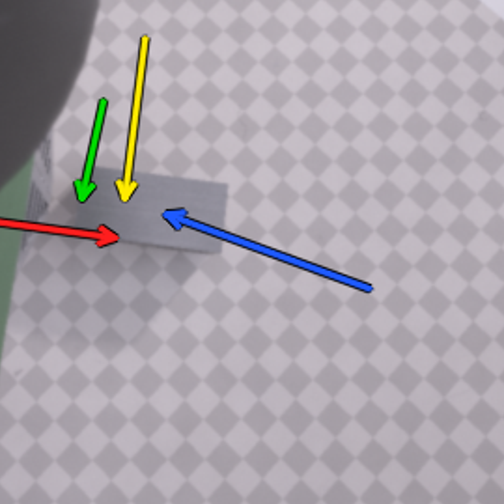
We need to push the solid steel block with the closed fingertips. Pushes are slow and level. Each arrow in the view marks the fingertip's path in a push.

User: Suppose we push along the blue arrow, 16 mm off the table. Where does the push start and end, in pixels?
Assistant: From [369, 288] to [167, 214]

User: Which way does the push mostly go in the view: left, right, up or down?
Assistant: left

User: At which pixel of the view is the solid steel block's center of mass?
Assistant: [149, 211]

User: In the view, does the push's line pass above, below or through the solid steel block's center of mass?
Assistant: Through it

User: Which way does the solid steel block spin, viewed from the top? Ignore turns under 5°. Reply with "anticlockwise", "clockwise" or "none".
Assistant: none
